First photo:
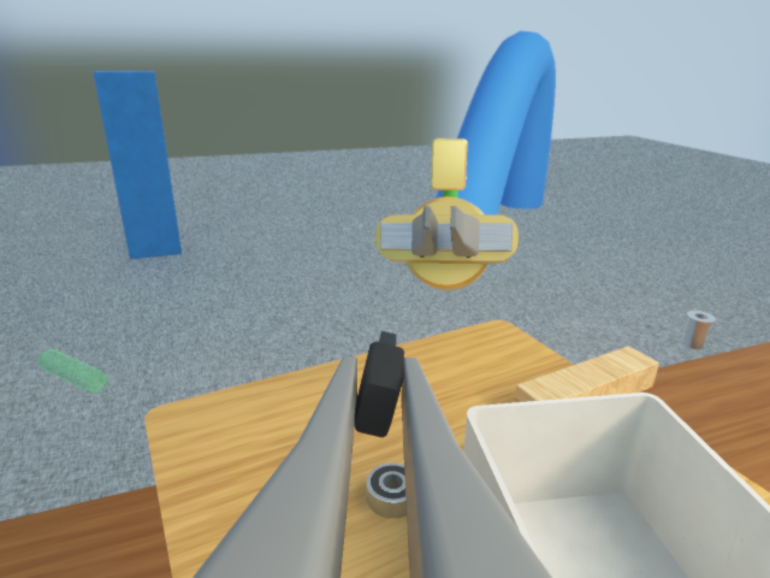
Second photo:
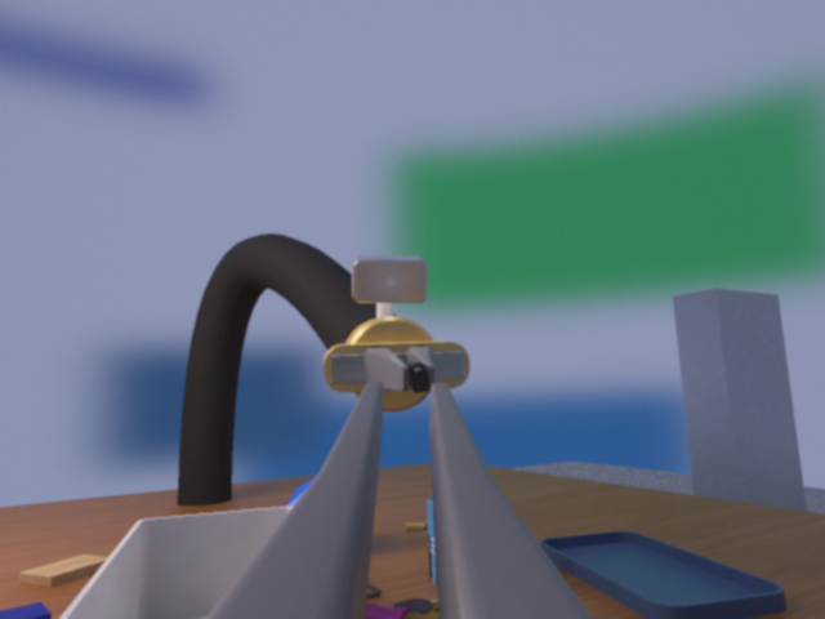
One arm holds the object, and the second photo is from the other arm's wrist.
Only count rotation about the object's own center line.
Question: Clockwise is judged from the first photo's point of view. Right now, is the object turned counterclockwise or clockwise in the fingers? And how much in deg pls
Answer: 12.1 degrees clockwise
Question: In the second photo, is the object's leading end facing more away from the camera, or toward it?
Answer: Toward
